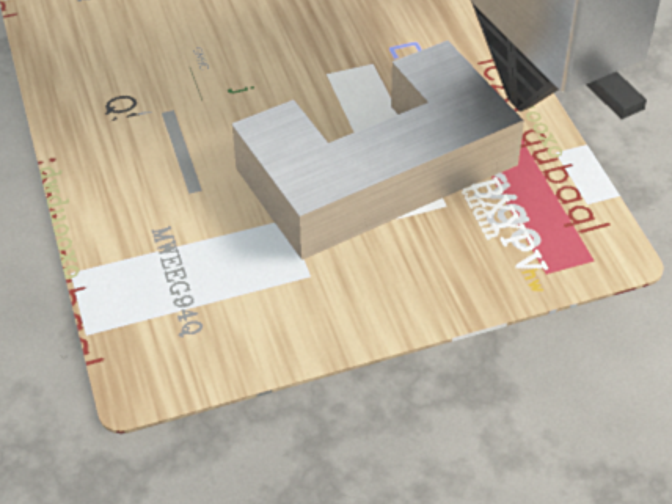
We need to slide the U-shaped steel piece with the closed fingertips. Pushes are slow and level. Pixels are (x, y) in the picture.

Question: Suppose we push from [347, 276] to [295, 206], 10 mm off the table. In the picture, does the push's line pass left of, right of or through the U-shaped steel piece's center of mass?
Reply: Left of it

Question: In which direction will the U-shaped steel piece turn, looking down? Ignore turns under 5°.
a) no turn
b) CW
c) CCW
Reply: b
